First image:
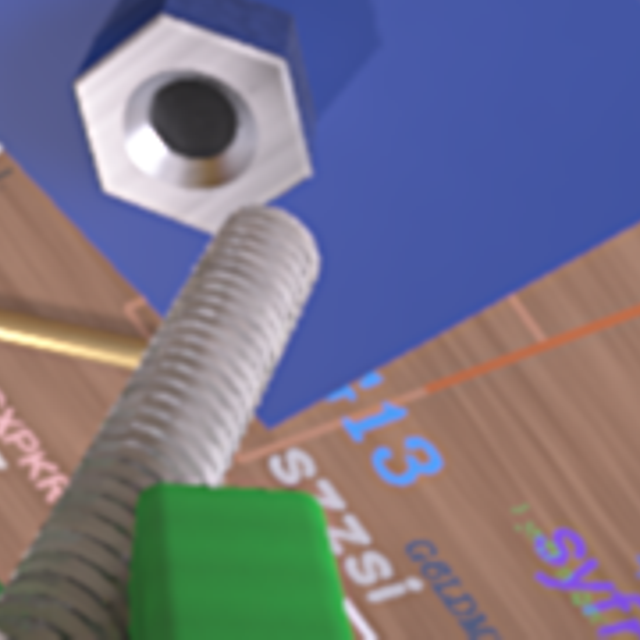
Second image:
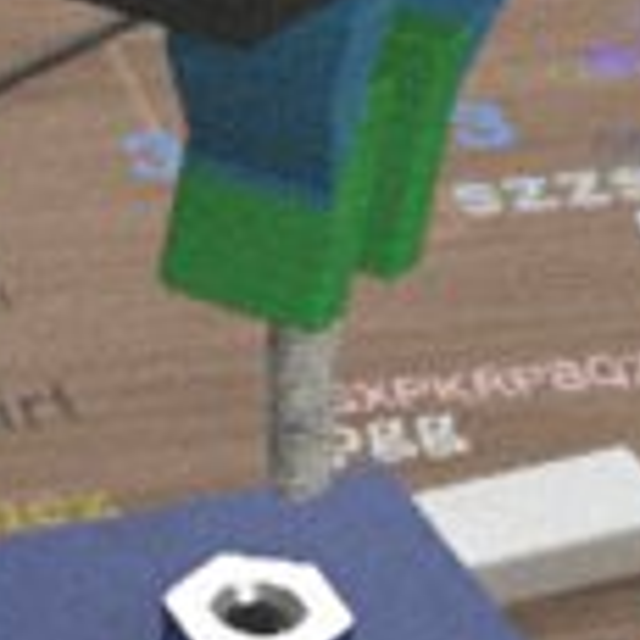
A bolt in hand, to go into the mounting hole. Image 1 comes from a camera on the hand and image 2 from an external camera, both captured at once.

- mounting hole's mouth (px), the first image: (189, 130)
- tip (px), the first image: (269, 247)
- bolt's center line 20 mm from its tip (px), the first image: (176, 423)
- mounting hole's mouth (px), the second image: (258, 608)
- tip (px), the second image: (299, 477)
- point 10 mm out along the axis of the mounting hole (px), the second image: (265, 538)
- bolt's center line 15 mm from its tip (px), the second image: (300, 385)
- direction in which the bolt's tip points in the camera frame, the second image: [0.04, 0.65, 0.76]
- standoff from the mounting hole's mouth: 14 mm
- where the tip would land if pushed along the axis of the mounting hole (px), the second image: (289, 573)
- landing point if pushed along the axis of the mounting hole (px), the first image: (282, 151)
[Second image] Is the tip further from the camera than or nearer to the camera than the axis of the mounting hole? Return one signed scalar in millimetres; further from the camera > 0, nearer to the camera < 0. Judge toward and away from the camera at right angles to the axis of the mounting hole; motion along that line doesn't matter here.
+8
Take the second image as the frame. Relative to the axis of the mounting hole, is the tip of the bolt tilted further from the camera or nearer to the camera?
further
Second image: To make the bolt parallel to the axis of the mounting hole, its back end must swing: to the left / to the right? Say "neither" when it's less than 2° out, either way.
right
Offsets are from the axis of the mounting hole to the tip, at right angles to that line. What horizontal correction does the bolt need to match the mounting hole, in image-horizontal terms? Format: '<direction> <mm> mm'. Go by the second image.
left 3 mm
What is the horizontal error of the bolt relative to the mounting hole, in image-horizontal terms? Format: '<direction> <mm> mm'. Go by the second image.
right 3 mm
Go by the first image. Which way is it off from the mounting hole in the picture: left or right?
Right
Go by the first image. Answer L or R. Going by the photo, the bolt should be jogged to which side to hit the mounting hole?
L
